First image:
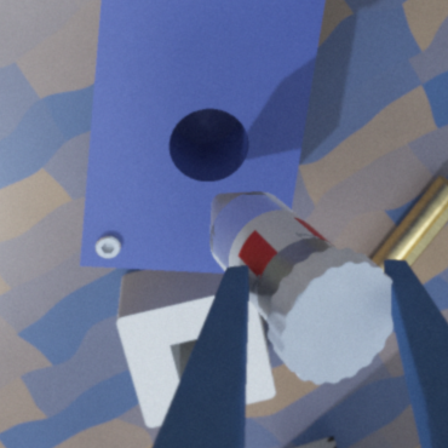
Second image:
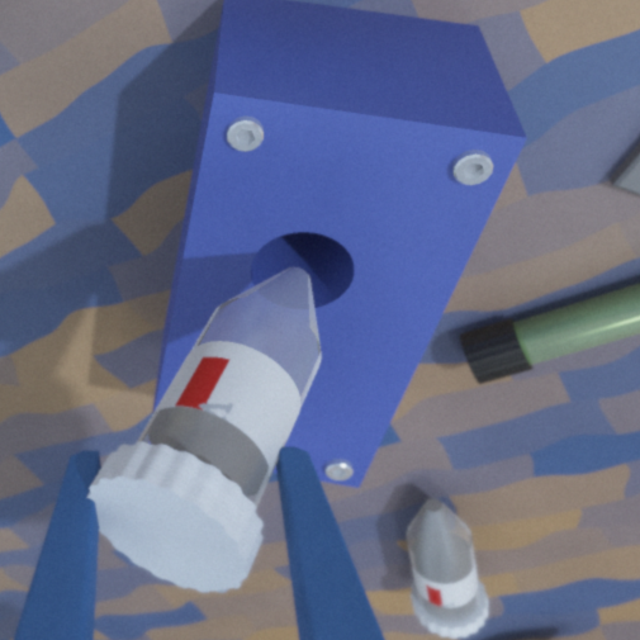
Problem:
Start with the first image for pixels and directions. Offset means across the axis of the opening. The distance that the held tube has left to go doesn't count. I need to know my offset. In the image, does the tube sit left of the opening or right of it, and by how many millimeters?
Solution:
Right of it, 1.0 mm
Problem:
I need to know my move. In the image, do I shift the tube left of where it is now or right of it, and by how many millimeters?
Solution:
Left of it, 1.0 mm
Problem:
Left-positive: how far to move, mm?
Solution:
1.0 mm
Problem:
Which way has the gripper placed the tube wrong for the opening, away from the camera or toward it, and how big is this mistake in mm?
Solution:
Away from the camera, 7.8 mm.
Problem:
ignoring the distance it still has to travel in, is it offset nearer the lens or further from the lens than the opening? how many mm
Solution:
further from the lens, 7.8 mm
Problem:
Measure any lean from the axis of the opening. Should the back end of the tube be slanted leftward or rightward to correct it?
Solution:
It should be slanted leftward.
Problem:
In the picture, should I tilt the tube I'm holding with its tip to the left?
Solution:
No
